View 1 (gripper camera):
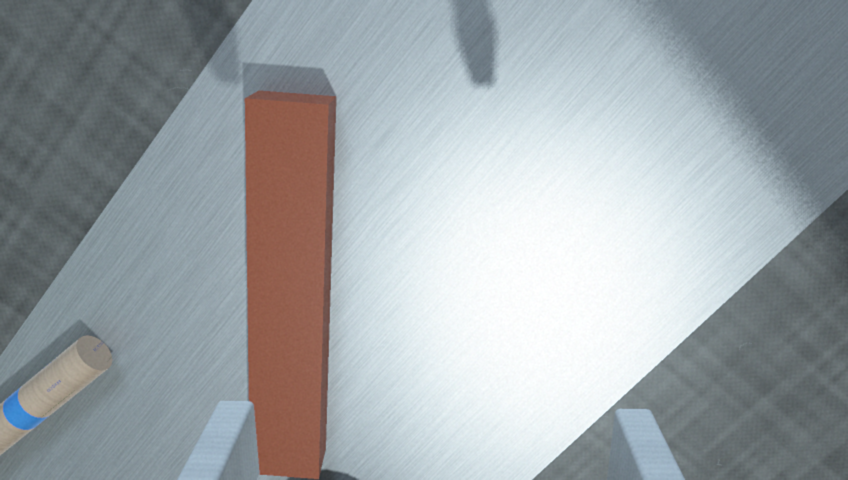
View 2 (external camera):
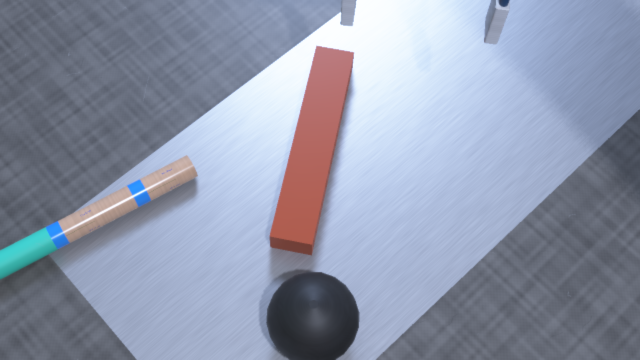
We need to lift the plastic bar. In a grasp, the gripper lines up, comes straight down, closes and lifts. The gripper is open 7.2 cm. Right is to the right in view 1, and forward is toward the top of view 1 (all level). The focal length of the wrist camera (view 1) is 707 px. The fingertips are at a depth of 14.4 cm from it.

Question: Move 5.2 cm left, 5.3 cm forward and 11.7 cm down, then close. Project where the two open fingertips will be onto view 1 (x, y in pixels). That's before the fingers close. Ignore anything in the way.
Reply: (176, 94) and (390, 97)

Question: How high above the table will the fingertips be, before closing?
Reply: 1.1 cm

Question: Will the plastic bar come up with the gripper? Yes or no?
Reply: Yes
